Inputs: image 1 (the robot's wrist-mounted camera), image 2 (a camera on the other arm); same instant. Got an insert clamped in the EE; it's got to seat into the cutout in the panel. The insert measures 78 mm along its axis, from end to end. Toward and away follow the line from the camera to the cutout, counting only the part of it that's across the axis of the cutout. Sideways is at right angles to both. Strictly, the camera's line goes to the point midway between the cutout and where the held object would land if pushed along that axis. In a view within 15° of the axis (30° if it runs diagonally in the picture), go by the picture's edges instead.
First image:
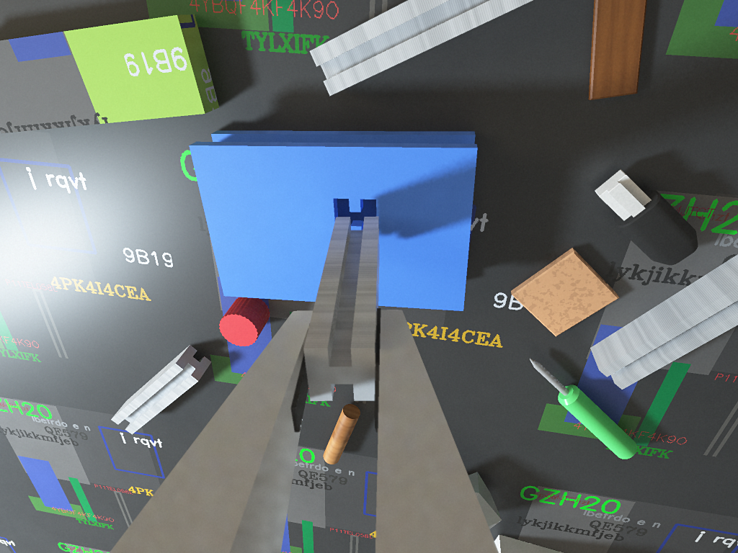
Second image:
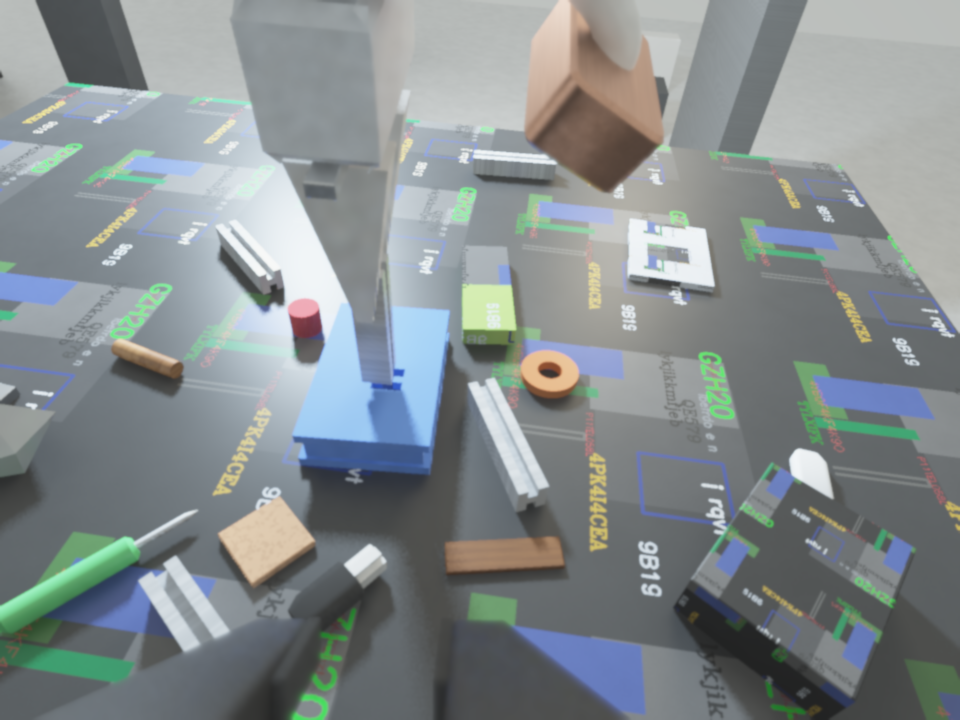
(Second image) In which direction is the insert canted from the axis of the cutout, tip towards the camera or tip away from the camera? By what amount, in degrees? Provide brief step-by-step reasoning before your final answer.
If it were straight, the insert would be seen about 45° from end-on
It's seen about 38° from end-on
Its rear end leans 45 - 38 = 7° towards the camera, so its tip points away from the camera
=> away, 7°
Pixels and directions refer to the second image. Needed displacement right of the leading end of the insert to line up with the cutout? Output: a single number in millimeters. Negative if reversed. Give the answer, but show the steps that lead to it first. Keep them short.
Tip at [379, 371], cutout at [387, 378]
Gap along the axis ≈ 7.3 mm
Pushed straight in, it lands at [380, 380]
Its miss has a component of 7.8 px left
Scale that way ≈ 1.83 px/mm
Offset = 7.8 / 1.83 = 4.3 mm
=> 4.3
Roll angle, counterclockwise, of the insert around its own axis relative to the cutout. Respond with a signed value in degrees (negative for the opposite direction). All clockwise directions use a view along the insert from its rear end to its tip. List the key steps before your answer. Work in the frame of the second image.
Across its tip, its midline runs from [364, 370] to [394, 372]
Matched to the cutout, that would run from [364, 370] to [394, 372]
So it's rolled about 0°
=> 0
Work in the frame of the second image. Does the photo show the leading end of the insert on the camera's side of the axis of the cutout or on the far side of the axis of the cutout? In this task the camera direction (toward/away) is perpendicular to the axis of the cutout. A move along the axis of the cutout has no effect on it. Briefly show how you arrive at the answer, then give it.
The second image: tip at [379, 371], cutout at [387, 378]
The first image: tip at [358, 236], cutout at [355, 219]
Let g be the gap along the axis, d the offset away from the second image's camera, and s the offset to the right in the second image
s ≈ -4.3 mm
In the second image it looks 4.2 mm out along the axis: 0.7 g + 0.71 d + 0.01 s = 4.2
In the first image it looks 3.7 mm across the axis (right is positive): -0.78 d - 0.62 s = 3.7
Solving: g = 7.4 mm, d = -1.3 mm
=> camera's side
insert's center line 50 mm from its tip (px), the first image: [349, 308]
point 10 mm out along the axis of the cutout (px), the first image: [350, 229]
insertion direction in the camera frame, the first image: [0.16, -0.50, 0.85]
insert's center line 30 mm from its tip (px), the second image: [375, 335]
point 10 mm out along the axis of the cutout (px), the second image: [386, 365]
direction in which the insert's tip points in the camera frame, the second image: [-0.07, 0.62, 0.78]
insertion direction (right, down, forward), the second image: [-0.05, 0.72, 0.69]
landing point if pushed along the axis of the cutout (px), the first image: [361, 228]
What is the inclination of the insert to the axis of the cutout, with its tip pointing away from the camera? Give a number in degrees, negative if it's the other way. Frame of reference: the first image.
4
